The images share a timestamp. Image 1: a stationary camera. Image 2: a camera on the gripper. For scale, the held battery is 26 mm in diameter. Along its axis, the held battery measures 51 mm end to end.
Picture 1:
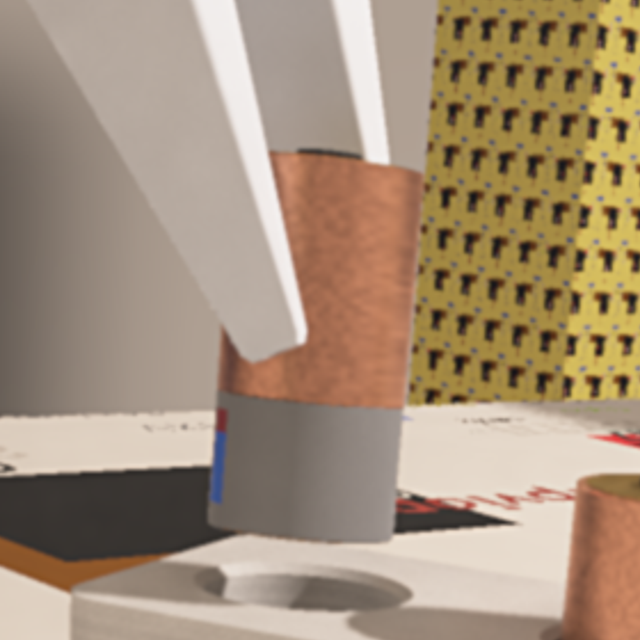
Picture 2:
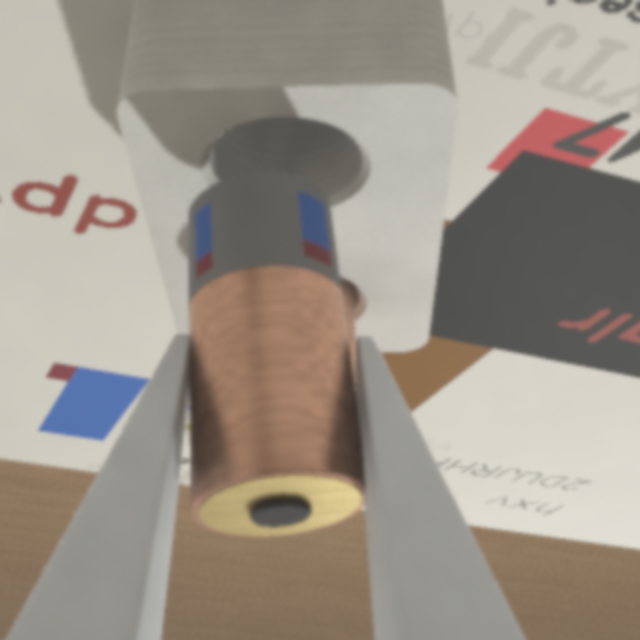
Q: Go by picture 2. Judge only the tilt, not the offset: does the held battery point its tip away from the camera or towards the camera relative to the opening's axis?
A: Away
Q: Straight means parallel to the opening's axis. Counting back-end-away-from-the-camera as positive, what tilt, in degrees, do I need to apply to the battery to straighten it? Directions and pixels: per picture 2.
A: 2 degrees
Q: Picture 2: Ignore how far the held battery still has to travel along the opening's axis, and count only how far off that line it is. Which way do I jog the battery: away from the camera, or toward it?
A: toward
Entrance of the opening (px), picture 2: (286,168)
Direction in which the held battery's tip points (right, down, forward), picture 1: [-0.10, 0.97, 0.24]
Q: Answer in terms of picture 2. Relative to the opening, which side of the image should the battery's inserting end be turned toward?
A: Right
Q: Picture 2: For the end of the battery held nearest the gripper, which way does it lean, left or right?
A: right
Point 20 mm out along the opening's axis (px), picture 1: (312,446)
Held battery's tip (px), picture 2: (259,213)
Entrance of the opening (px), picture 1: (303,585)
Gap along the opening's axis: 0.0086 m
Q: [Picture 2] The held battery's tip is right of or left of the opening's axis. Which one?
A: Left
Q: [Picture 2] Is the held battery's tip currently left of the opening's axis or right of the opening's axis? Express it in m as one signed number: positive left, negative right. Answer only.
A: 0.0047
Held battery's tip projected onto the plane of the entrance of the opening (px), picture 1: (296,592)
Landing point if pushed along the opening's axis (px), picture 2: (260,173)
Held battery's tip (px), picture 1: (300,532)
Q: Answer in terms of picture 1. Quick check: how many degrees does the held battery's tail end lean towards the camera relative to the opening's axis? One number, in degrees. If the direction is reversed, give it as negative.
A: -5
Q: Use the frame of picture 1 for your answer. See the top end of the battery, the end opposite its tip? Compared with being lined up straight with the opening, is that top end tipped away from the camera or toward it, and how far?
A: Away from the camera, 5 degrees.
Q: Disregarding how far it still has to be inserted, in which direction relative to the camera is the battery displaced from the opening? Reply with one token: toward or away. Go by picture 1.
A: toward
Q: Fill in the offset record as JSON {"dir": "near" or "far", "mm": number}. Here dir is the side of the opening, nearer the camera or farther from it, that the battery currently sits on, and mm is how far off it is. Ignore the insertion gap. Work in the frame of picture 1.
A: {"dir": "near", "mm": 4.9}
